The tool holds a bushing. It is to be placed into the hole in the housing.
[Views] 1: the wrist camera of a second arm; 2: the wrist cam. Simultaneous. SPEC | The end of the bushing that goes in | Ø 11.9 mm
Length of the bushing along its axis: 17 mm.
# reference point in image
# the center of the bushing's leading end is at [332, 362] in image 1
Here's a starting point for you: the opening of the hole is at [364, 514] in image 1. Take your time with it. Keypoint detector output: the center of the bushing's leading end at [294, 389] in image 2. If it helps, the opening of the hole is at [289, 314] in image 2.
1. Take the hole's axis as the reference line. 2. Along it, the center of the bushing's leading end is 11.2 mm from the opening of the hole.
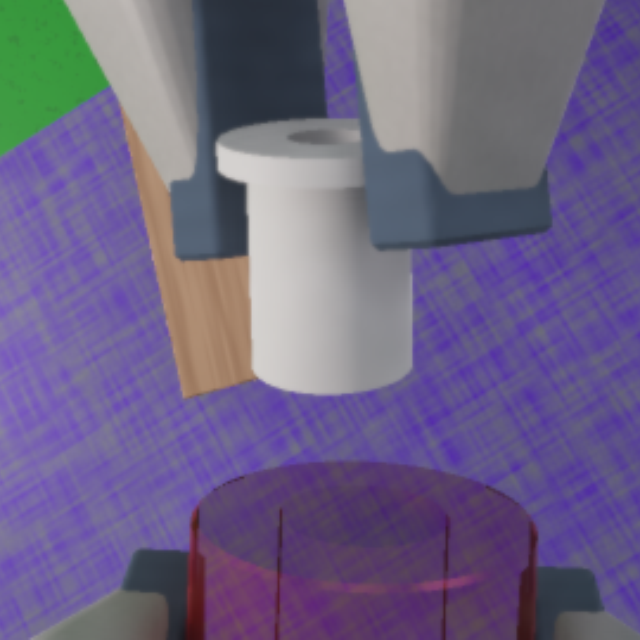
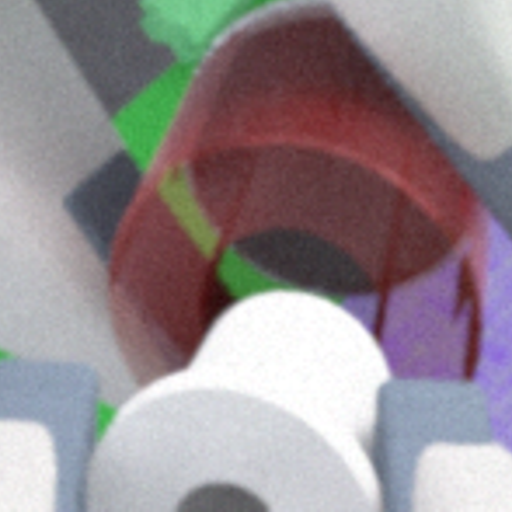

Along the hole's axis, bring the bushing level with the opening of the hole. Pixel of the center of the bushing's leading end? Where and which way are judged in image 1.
[327, 513]
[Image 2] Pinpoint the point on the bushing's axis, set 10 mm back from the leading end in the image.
[257, 470]
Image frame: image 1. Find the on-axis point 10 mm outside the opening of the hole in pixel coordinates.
[369, 379]
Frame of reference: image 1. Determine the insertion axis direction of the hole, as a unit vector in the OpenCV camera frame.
[-0.04, 1.00, -0.01]
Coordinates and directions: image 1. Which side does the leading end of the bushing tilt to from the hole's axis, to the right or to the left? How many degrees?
right, 3°
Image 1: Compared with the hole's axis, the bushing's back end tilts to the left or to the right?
left
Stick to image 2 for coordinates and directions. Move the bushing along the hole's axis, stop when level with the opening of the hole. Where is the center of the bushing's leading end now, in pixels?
[318, 291]
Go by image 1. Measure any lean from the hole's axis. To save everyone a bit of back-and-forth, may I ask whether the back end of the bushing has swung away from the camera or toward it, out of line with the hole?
Toward
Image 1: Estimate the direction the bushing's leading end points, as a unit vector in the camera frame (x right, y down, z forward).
[0.02, 0.99, 0.13]
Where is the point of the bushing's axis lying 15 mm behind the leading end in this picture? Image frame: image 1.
[328, 165]
